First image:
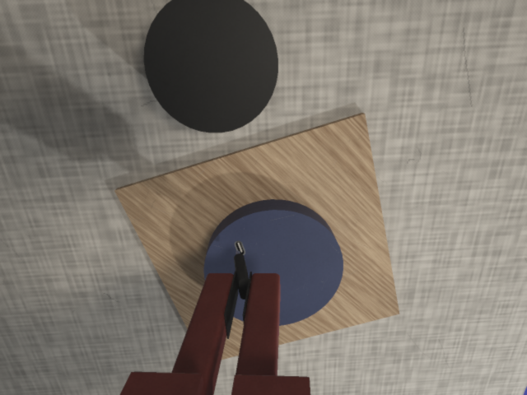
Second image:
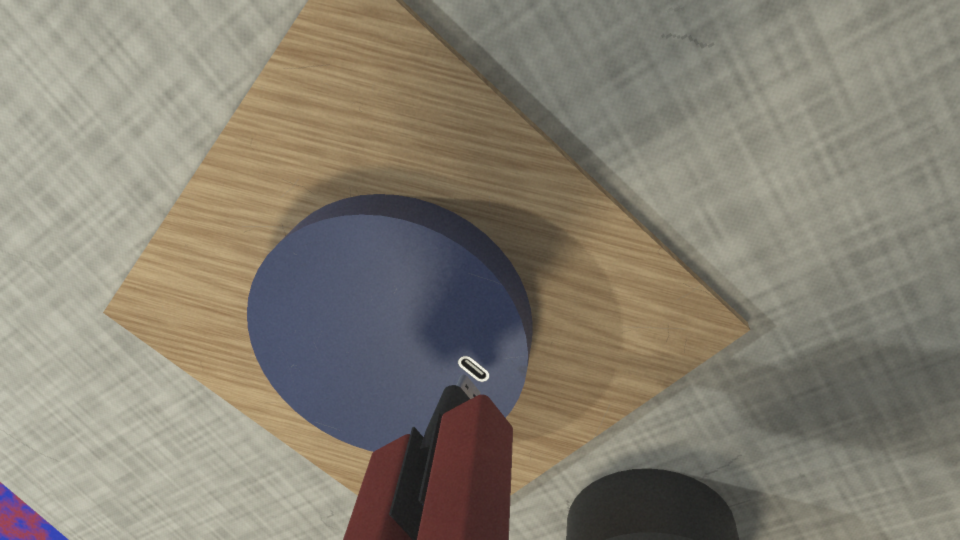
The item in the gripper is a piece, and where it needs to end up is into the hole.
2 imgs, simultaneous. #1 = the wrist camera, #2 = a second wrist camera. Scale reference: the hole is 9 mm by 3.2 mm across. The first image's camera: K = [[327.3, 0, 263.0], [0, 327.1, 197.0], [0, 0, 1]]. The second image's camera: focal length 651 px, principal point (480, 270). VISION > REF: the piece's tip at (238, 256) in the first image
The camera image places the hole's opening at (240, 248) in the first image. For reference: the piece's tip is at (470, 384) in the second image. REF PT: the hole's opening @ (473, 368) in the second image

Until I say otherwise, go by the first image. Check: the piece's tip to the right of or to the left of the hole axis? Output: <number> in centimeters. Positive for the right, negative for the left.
-0.08
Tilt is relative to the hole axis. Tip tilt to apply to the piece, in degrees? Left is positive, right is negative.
-7°
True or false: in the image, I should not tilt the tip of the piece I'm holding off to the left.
True
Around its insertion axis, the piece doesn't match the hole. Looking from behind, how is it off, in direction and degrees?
Clockwise by 14°
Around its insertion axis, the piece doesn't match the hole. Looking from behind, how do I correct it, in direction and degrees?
Counter-clockwise by 14°
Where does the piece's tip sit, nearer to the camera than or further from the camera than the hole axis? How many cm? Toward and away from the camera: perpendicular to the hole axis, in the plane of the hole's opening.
Further, 0.04 cm
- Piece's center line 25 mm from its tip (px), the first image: (243, 284)
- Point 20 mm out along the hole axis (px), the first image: (239, 268)
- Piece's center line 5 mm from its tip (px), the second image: (465, 397)
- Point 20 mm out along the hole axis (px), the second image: (461, 414)
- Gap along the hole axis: 0.83 cm
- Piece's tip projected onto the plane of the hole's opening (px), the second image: (475, 367)
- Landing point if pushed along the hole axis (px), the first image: (238, 248)
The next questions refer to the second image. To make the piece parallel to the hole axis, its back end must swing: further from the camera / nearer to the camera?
Nearer
